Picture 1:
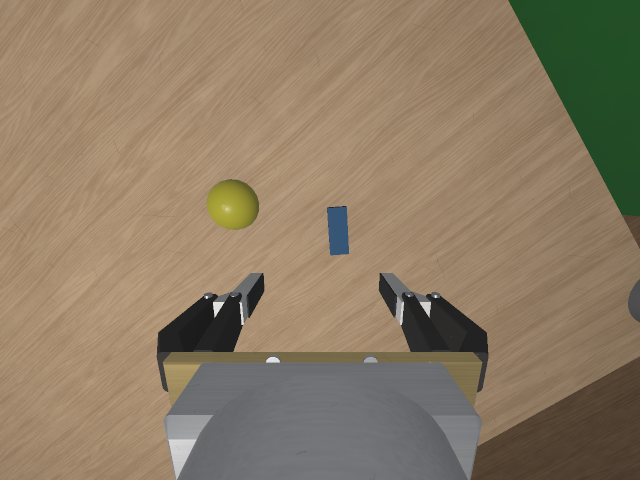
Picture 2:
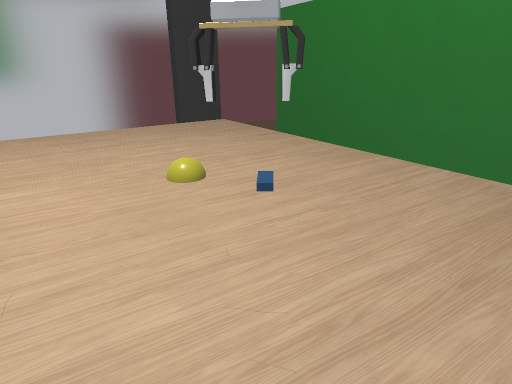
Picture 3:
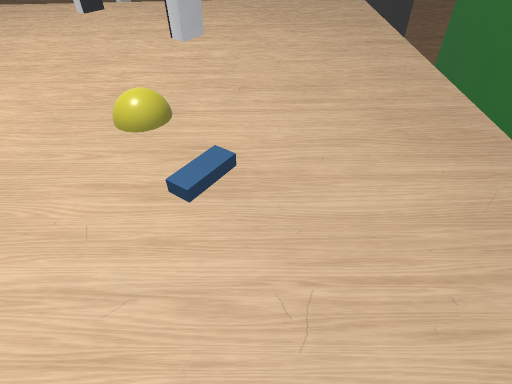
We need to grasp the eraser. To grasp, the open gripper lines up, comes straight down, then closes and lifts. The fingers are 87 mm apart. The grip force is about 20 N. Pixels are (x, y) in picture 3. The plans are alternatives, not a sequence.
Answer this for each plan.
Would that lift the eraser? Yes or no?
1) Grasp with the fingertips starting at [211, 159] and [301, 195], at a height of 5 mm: No
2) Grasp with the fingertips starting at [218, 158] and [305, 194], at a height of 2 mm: No
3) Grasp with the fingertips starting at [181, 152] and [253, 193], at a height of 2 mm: Yes
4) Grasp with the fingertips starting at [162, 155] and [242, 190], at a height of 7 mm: Yes
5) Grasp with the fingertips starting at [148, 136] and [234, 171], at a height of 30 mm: No
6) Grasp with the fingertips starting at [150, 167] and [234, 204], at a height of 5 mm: Yes
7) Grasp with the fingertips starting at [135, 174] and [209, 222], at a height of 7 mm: No
